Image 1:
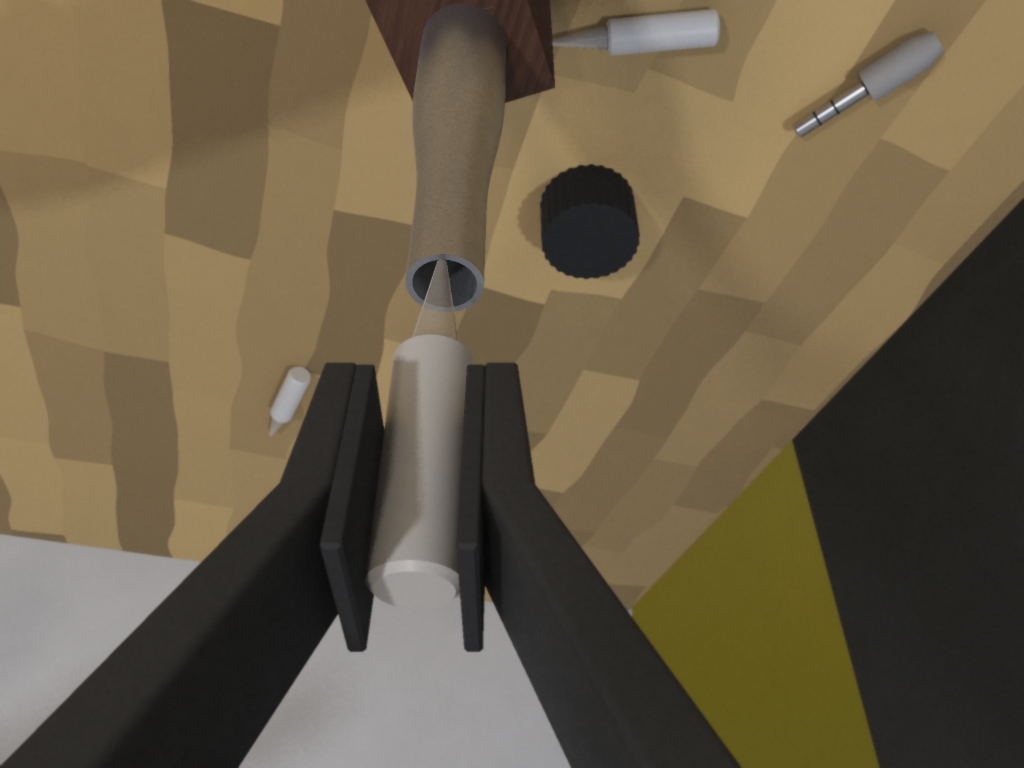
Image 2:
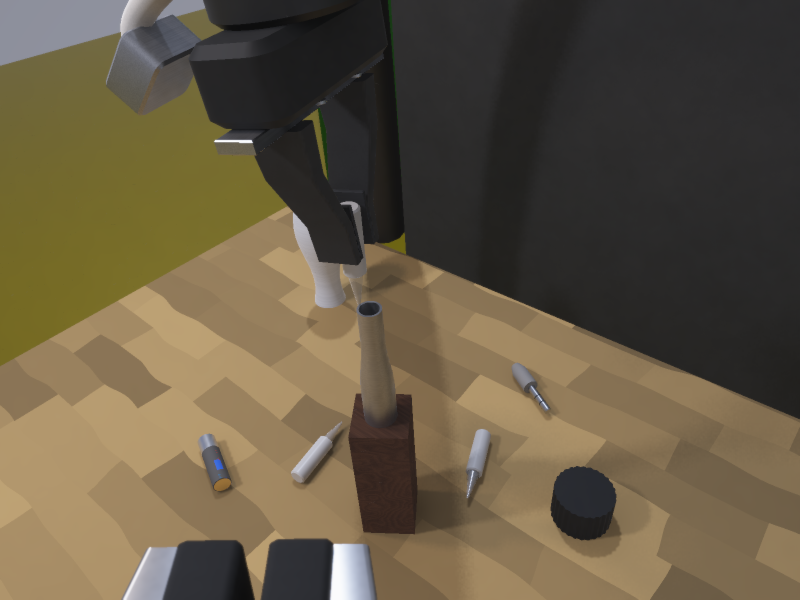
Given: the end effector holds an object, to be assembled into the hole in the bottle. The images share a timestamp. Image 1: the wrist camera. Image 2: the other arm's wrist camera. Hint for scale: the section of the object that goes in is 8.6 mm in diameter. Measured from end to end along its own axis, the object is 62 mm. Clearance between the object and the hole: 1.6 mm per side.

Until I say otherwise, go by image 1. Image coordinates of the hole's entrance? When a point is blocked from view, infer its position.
(444, 284)
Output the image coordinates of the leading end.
(442, 263)
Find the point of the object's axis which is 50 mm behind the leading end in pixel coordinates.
(421, 507)
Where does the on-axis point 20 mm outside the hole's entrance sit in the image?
(438, 366)
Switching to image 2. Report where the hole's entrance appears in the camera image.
(369, 308)
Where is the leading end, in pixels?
(359, 305)
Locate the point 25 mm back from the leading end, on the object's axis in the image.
(354, 268)
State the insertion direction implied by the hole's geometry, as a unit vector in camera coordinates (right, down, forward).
[0.05, 0.79, 0.61]
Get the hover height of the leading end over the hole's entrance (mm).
1.1 mm
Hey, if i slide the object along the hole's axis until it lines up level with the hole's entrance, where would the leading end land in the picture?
(359, 306)
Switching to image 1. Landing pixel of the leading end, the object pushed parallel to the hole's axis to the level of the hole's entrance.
(442, 259)
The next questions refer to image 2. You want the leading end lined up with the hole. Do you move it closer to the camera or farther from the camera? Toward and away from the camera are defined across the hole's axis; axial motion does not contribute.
closer
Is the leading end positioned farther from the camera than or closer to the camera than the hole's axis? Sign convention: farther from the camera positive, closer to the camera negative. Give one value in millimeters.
2.9
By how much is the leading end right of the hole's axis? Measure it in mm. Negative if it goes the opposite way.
-5.3
